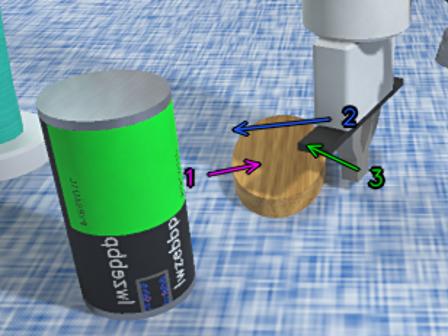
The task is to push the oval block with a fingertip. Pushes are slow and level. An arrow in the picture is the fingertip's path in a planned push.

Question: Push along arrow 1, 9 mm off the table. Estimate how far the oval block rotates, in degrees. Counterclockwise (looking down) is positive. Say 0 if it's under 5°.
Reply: 0
